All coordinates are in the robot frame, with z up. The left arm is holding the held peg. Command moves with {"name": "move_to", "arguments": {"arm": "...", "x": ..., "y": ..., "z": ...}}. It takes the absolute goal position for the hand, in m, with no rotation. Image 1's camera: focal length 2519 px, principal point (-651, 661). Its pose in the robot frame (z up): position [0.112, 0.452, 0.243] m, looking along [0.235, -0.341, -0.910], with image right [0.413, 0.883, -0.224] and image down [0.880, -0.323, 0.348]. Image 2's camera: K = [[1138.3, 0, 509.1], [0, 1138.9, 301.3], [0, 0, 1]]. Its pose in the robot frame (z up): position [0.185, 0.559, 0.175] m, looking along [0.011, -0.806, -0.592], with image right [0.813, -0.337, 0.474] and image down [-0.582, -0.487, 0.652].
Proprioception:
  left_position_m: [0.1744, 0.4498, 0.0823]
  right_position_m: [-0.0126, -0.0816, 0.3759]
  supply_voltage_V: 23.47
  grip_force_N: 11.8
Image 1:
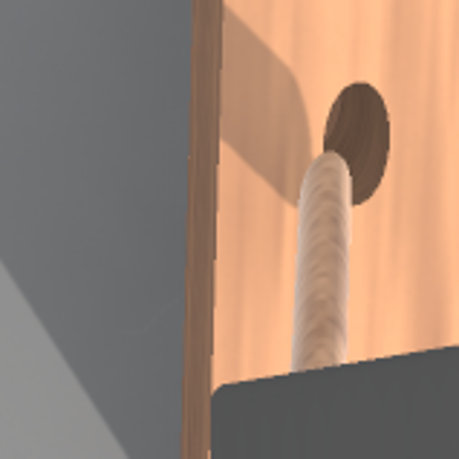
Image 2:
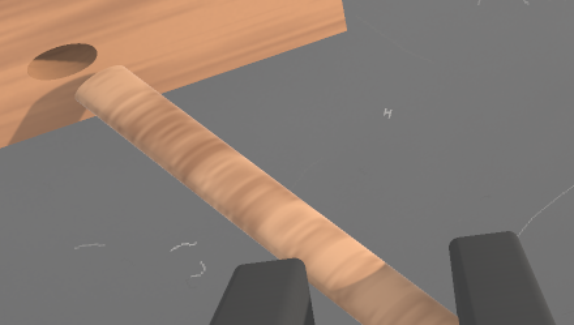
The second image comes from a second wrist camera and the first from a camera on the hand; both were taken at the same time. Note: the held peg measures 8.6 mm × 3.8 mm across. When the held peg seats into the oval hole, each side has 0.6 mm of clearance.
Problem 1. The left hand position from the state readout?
[0.1744, 0.4498, 0.0823]
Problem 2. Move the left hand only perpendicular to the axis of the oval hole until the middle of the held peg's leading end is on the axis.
{"name": "move_to", "arguments": {"arm": "left", "x": 0.1720, "y": 0.4535, "z": 0.0823}}
